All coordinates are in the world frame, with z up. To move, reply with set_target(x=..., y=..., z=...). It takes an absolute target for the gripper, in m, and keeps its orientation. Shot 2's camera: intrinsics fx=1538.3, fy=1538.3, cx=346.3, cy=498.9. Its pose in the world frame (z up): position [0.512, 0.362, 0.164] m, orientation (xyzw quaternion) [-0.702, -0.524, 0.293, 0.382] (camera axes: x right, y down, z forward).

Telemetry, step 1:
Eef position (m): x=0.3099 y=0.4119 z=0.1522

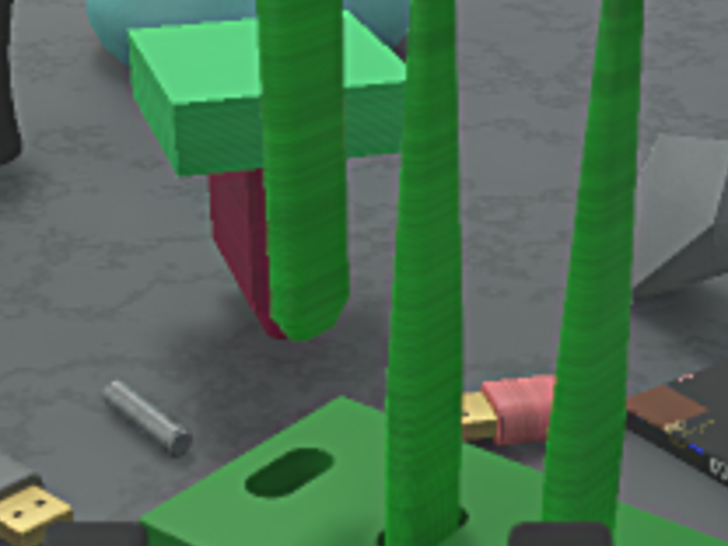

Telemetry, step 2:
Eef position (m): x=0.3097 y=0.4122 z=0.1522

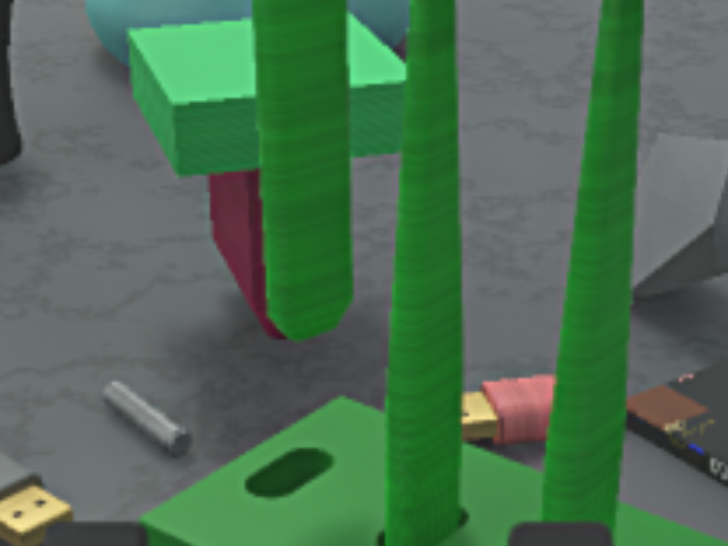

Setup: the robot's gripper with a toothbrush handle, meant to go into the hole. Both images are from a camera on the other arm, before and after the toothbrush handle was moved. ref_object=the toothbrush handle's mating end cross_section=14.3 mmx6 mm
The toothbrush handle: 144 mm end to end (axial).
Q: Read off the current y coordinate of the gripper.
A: 0.4122

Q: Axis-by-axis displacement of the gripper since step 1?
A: x=-0.0002 y=0.0003 z=0.0000
